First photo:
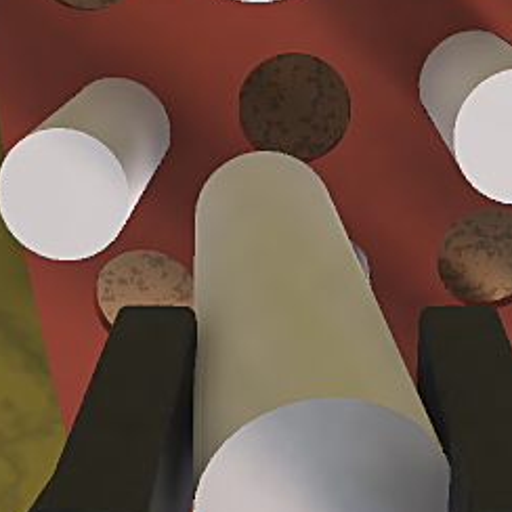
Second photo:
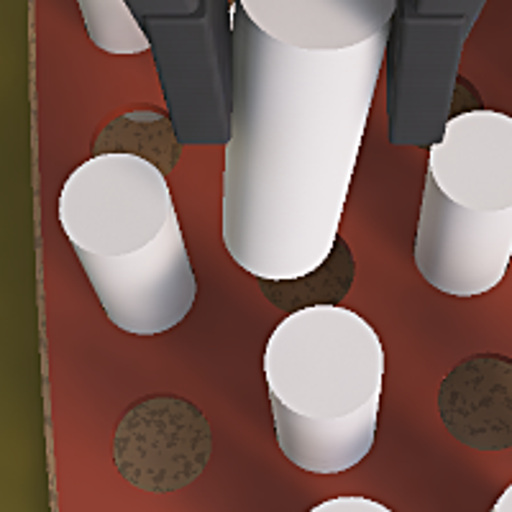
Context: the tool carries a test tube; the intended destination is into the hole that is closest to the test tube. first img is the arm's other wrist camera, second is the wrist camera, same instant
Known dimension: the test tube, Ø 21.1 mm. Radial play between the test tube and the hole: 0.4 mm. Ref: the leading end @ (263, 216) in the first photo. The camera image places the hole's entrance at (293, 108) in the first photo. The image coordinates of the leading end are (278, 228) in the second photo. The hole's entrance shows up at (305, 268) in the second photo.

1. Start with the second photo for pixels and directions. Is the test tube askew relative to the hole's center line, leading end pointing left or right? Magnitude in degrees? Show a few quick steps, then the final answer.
Leading end at (278, 228)
50 mm back along its center line: (297, 105)
If it were straight, that would be at (265, 104)
The difference has a component of 31.9 px right
At about 6.6 px/mm, that's 31.9 / 6.6 = 4.8 mm
Its back end leans asin(4.8 / 50) = 6° that way, so its leading end points left
So: left, 6°

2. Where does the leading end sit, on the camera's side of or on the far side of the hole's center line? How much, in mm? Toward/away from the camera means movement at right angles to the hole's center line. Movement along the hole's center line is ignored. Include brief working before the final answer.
Leading end at (278, 228), hole at (305, 268)
Gap along the axis ≈ 44.6 mm
Pushed straight in, it lands at (286, 304)
Its miss has a component of 35.0 px towards the camera
Scale that way ≈ 4.28 px/mm
Offset = 35.0 / 4.28 = 8.2 mm
So: camera's side, 8.2 mm

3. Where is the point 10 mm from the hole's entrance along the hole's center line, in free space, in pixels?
(304, 252)

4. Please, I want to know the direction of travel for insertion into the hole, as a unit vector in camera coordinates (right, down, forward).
[-0.02, 0.39, 0.92]

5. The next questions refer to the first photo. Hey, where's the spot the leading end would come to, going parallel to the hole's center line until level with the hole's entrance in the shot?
(273, 152)
